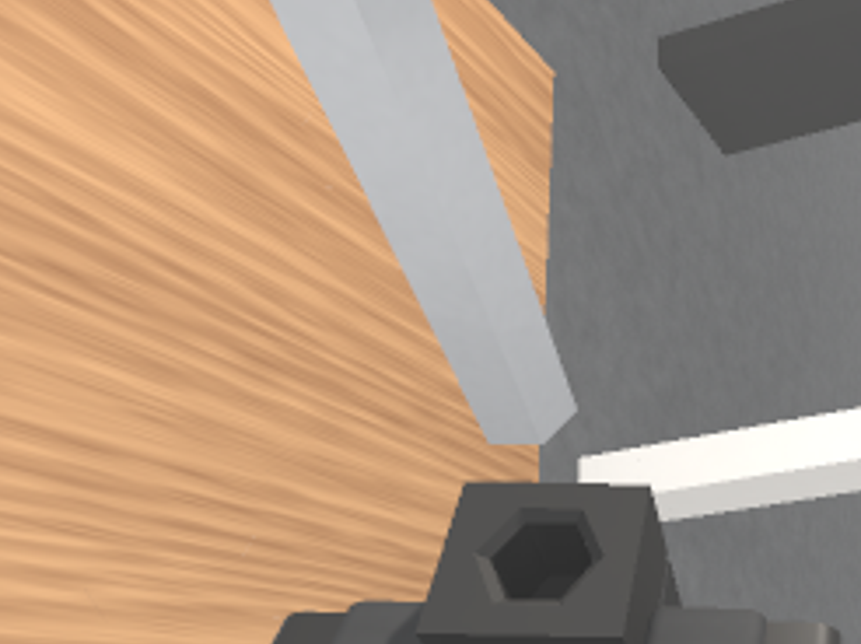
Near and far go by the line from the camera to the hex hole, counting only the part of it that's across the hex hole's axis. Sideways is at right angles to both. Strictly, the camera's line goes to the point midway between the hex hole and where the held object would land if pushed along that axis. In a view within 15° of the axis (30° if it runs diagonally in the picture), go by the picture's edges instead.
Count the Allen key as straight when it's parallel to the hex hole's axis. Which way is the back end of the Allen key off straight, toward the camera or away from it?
Toward the camera, by 1.7°.
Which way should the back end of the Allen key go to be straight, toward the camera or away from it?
Away from the camera, by 1.7°.
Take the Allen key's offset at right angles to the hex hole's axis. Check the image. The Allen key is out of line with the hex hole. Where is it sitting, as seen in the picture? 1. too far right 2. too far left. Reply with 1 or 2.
1
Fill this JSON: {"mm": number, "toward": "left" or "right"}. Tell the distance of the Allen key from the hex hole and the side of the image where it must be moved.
{"mm": 3, "toward": "left"}
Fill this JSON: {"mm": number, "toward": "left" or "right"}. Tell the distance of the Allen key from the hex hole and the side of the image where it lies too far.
{"mm": 3, "toward": "right"}
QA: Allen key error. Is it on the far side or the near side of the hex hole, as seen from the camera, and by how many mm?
Far side, 5 mm
